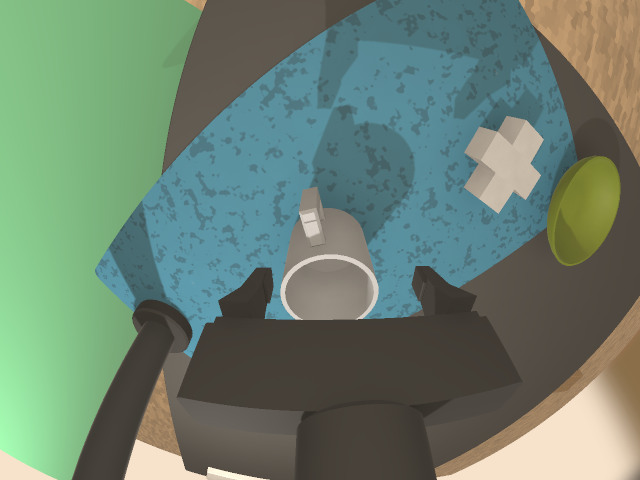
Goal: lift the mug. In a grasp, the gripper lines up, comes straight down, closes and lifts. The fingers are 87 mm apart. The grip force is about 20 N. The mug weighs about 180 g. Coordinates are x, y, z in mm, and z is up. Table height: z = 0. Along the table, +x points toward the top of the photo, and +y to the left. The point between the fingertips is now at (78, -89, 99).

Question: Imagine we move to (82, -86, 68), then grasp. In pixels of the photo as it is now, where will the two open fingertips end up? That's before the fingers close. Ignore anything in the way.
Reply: (274, 245) and (398, 245)

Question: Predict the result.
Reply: A finger catches its edge, and pushes it aside.

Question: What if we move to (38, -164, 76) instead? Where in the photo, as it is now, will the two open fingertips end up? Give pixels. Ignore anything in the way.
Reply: (380, 300) and (477, 294)

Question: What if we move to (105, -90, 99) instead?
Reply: (270, 238) and (422, 238)

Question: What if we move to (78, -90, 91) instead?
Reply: (275, 268) and (410, 267)

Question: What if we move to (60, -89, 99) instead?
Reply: (275, 299) and (407, 297)
